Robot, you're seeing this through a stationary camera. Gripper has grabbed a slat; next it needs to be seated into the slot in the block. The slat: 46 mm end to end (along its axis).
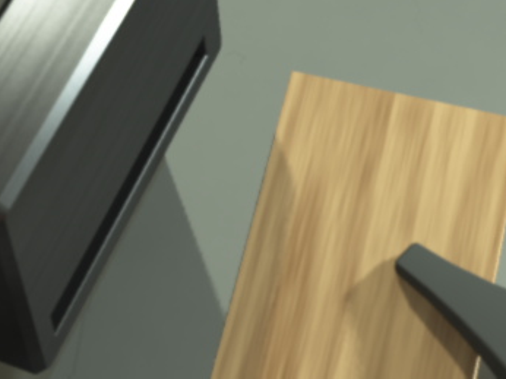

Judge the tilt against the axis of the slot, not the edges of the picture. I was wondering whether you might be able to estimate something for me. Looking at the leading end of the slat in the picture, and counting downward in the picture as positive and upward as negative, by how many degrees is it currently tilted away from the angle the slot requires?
+6°
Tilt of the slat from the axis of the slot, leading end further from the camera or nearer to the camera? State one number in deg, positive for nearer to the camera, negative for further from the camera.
+6
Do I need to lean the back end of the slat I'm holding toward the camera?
Yes.
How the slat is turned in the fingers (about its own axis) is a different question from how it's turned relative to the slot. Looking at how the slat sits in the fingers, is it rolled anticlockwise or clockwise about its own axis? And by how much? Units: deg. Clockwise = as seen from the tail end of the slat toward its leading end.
14° anticlockwise
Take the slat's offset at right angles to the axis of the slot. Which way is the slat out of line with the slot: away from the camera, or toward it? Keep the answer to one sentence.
It is out of line away from the camera.
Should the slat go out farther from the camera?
No
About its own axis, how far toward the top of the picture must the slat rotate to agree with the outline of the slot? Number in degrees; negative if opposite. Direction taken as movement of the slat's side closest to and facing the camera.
+14
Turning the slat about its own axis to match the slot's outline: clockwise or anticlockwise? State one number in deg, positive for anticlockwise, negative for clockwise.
-14
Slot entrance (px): (134, 176)
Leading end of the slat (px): (249, 237)
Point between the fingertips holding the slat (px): (400, 271)
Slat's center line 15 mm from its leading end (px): (328, 255)
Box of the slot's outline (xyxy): [50, 34, 206, 334]
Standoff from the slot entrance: 24.6 mm
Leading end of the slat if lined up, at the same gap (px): (254, 216)
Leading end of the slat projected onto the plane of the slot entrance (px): (129, 197)
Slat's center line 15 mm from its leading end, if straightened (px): (324, 262)
